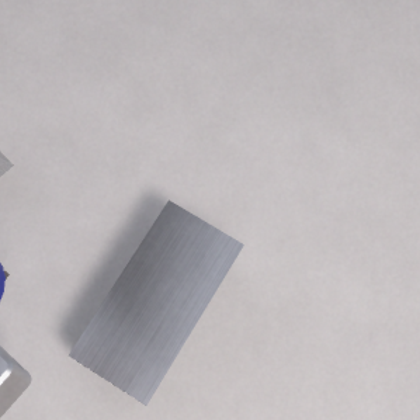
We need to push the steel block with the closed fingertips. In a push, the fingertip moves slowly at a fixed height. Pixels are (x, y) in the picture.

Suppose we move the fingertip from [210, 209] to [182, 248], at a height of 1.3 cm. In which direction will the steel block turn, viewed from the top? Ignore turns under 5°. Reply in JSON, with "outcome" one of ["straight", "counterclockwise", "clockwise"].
{"outcome": "straight"}
